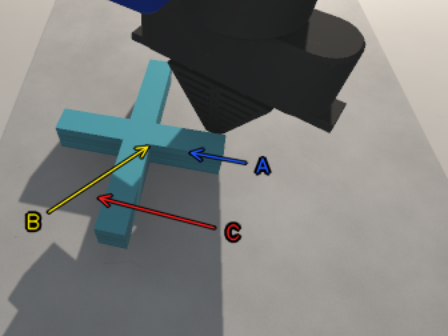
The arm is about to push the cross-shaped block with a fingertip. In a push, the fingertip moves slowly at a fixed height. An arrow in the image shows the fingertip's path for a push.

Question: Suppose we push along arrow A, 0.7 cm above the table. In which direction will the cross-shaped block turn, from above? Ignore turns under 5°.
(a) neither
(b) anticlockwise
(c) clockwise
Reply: a

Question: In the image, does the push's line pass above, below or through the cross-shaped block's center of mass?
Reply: Through it

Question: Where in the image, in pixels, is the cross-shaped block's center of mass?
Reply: (140, 140)

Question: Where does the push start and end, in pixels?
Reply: From (245, 163) to (191, 152)
